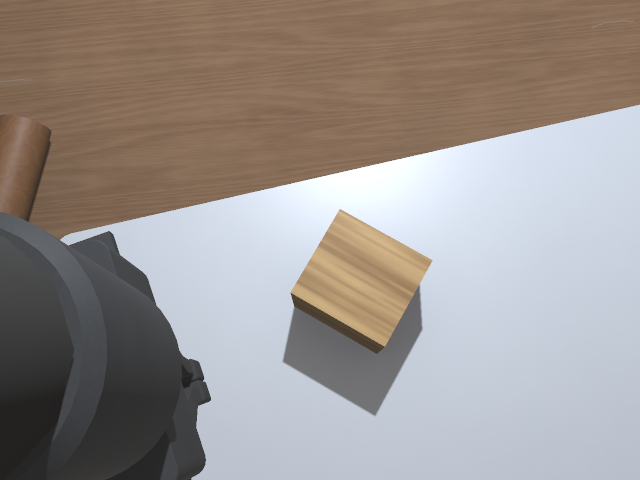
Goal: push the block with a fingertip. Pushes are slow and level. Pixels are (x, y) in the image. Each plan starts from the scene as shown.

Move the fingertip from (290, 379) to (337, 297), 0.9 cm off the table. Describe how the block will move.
It slides, and turns clockwise by about 35° (seen from above).

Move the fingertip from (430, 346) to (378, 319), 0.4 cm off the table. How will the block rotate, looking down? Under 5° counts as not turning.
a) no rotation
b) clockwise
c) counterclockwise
b

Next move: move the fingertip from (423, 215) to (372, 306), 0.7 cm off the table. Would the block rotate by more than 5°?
Yes
